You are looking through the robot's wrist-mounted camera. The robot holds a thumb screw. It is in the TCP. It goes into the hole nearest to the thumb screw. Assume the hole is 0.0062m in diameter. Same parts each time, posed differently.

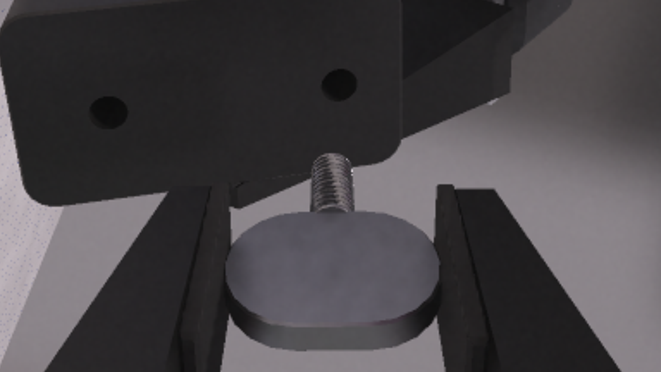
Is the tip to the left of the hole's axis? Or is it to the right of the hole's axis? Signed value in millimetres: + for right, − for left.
-5.1

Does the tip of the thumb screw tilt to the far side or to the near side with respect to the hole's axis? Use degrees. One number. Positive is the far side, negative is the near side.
3

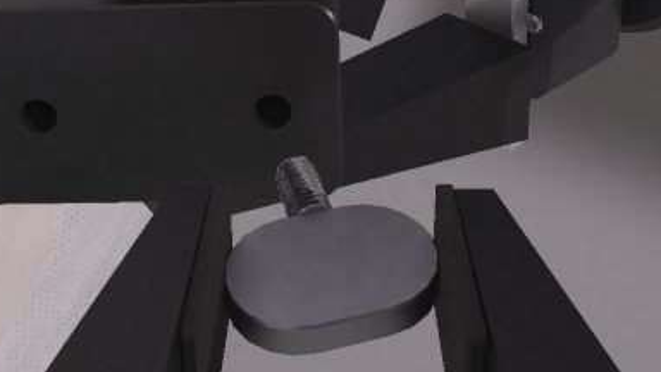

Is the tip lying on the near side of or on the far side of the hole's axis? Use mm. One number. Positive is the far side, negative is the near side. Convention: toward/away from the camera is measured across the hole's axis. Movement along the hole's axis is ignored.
1.2

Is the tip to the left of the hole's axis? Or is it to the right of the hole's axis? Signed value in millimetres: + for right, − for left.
4.2

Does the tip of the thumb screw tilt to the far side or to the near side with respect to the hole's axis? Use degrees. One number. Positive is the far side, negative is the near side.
2
